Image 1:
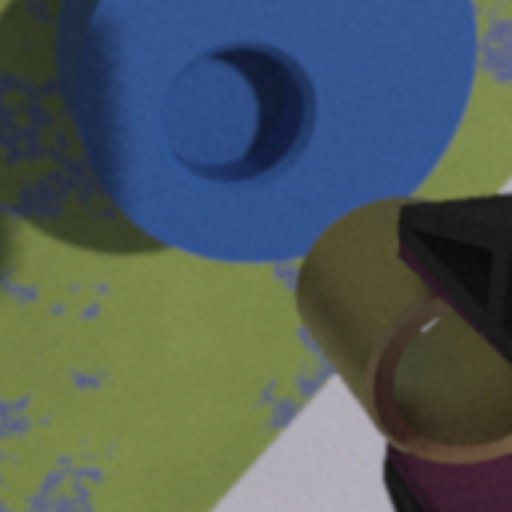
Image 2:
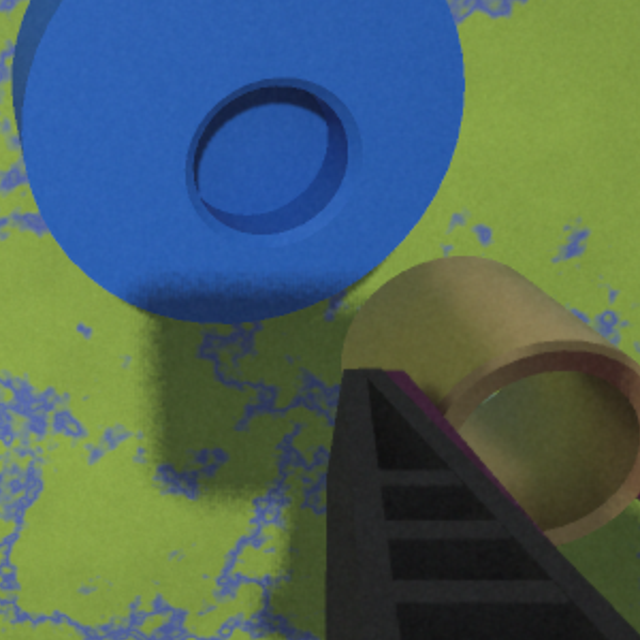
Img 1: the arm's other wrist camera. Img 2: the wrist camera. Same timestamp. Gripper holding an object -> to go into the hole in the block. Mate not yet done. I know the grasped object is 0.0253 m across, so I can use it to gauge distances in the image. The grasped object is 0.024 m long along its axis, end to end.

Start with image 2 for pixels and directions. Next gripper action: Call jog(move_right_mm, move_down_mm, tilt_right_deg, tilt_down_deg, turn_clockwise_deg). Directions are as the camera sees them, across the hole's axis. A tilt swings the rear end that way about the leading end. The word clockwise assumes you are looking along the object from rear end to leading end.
jog(0.3, -1.2, 0, 0, 0)
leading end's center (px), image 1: (388, 282)
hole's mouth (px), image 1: (236, 120)
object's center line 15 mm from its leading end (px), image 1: (441, 336)
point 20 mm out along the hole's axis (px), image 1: (265, 149)
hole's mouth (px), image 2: (273, 165)
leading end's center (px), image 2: (444, 351)
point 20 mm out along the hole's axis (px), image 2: (305, 197)
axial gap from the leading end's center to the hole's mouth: 78.1 mm
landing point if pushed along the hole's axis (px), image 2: (271, 171)
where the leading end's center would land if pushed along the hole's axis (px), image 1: (230, 119)
